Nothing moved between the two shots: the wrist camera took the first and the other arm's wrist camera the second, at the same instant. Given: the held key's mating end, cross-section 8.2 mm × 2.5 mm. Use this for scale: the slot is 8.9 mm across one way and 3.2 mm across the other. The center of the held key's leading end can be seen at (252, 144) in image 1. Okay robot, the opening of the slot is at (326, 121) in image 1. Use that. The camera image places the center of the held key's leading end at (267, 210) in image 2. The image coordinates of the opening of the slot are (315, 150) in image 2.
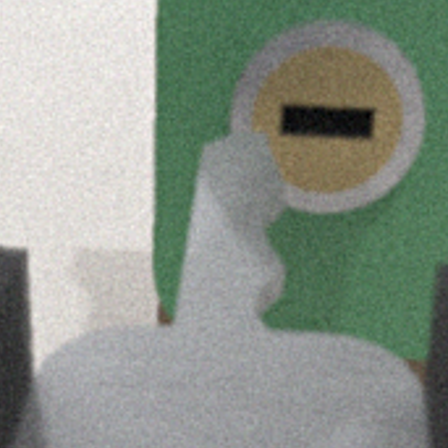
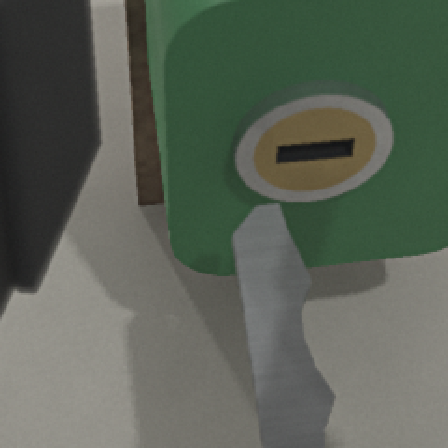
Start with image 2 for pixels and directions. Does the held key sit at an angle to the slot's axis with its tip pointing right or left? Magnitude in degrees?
Right, 2°
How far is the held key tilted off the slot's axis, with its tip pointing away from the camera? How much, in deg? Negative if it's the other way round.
-9
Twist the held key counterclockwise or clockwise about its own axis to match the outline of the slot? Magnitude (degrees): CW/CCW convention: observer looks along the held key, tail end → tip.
Clockwise, 1°
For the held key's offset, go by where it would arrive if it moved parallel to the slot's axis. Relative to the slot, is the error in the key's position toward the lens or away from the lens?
Toward the lens
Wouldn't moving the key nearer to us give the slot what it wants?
No
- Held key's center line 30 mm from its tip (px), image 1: (232, 344)
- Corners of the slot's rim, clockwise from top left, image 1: (280, 103), (376, 107), (372, 140), (278, 136)
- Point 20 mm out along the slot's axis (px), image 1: (329, 198)
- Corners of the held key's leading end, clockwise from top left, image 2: (256, 206), (278, 203), (277, 215), (255, 217)
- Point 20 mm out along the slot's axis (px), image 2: (351, 299)
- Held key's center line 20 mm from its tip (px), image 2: (297, 390)
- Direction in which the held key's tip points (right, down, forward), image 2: [-0.16, -0.79, 0.59]
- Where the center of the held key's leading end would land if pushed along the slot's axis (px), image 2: (256, 156)
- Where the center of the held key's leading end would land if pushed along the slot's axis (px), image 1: (255, 118)
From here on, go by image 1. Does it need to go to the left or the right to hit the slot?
right
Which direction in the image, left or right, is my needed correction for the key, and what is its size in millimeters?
Right, 6.8 mm
